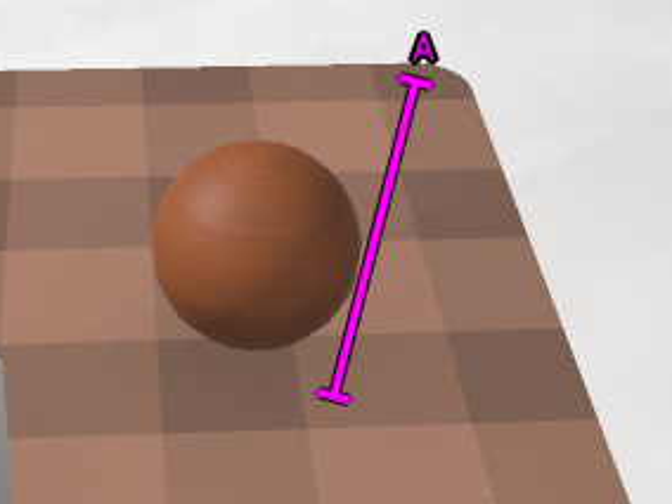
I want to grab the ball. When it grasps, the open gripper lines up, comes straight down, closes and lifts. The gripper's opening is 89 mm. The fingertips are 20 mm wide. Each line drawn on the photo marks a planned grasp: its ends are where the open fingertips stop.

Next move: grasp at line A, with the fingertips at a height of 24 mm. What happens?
It slips out as the fingers close.
